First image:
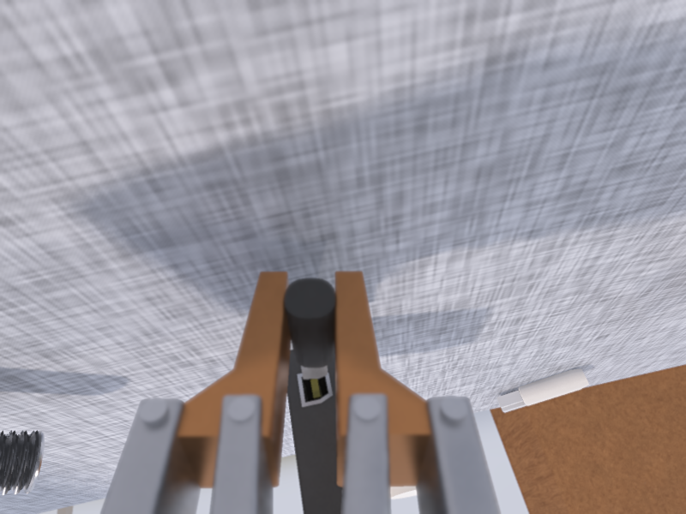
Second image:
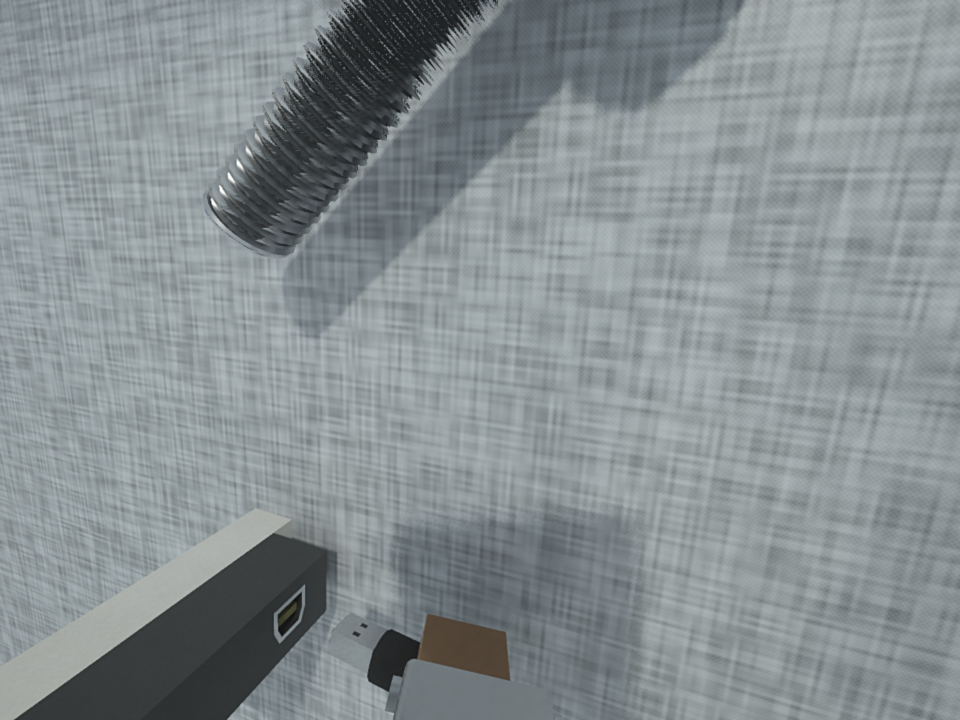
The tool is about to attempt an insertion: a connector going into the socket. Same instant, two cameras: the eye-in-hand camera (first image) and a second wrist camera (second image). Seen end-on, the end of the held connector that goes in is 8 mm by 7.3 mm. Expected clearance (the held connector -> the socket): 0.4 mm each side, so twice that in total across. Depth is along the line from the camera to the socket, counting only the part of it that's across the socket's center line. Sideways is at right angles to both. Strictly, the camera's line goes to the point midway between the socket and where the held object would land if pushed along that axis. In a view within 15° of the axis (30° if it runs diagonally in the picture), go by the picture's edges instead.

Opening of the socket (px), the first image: [315, 387]
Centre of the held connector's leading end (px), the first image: [315, 366]
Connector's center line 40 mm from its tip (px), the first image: [310, 305]
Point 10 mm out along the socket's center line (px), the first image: [311, 377]
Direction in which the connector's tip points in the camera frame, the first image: [-0.01, 0.55, 0.84]
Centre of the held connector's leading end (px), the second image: [338, 633]
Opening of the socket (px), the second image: [290, 615]
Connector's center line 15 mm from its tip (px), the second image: [389, 659]
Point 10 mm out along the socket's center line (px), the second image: [322, 628]
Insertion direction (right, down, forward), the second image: [-0.94, -0.15, 0.30]
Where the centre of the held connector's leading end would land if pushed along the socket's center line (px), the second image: [295, 616]
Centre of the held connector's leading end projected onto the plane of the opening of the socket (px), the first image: [320, 380]
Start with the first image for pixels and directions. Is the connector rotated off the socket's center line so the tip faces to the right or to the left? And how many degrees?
Left, 5°
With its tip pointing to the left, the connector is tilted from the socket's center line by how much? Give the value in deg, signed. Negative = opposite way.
5
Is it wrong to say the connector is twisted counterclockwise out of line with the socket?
Yes
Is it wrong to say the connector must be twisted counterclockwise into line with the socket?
No
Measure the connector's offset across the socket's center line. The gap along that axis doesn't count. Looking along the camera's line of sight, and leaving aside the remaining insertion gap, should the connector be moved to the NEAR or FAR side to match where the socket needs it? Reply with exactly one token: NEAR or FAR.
NEAR
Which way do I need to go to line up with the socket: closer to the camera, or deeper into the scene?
Closer to the camera.
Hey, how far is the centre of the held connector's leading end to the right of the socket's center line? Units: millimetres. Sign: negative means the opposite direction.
2.3
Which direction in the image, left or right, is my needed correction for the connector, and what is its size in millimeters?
Left, 2.3 mm
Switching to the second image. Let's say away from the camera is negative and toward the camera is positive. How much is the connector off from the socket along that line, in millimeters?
-2.8 mm
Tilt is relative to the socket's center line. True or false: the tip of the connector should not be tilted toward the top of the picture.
True
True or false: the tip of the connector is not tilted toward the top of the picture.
False
